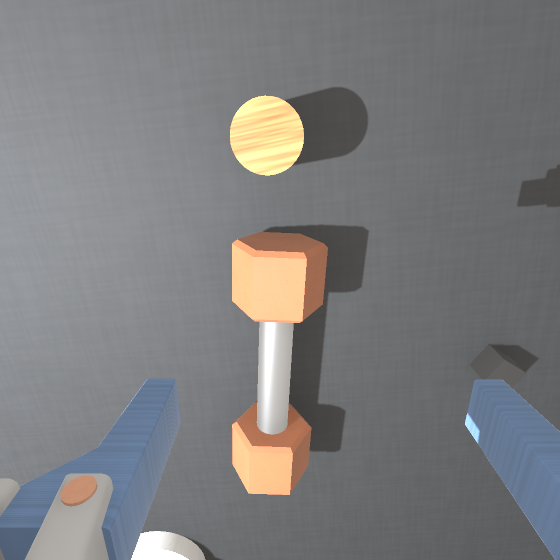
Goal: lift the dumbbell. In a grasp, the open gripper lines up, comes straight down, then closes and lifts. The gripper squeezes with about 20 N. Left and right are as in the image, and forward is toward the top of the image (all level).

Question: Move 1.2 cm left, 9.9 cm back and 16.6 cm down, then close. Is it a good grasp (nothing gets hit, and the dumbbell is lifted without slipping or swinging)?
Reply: Yes

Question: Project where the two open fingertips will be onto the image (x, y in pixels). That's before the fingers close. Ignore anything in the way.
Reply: [233, 365] and [322, 365]

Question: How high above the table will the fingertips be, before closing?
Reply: 2.4 cm
